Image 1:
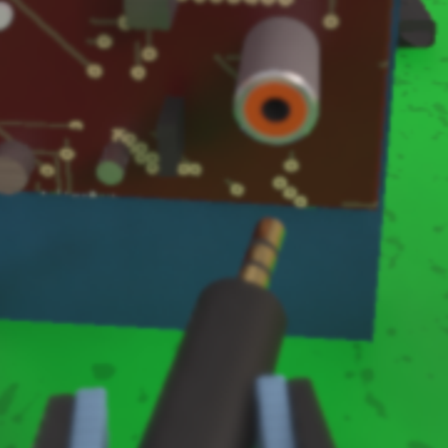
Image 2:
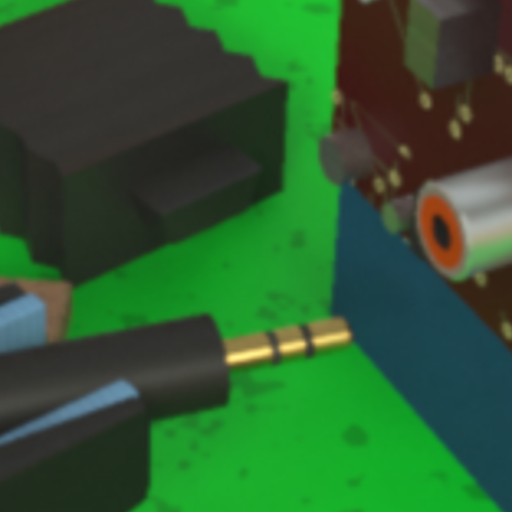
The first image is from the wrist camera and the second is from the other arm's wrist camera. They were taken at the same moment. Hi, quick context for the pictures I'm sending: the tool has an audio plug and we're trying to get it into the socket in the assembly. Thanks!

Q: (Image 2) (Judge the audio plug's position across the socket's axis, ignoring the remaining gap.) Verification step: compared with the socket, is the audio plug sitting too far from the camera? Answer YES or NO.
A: YES

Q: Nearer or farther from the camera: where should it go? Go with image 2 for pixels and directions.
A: nearer

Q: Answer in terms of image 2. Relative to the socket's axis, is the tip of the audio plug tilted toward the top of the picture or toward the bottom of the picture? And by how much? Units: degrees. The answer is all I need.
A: 6.6° down

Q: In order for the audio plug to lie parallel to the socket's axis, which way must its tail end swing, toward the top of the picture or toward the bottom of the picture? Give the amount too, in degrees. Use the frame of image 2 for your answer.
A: 6.6° down

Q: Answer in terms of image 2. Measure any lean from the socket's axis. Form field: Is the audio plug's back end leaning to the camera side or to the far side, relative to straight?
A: The back end leans 6.4° to the far side.

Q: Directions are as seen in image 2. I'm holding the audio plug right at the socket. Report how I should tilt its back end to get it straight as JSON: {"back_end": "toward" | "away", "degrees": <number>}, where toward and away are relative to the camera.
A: {"back_end": "toward", "degrees": 6.4}
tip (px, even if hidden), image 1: (270, 227)
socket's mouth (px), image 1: (275, 109)
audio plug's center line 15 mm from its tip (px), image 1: (238, 323)
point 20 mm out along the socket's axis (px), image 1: (265, 215)
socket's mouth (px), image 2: (441, 232)
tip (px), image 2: (347, 333)
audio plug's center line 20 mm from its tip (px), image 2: (156, 372)
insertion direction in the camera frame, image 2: [0.86, -0.25, 0.44]
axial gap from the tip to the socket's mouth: 10 mm
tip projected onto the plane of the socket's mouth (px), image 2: (434, 304)
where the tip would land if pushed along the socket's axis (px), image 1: (275, 173)
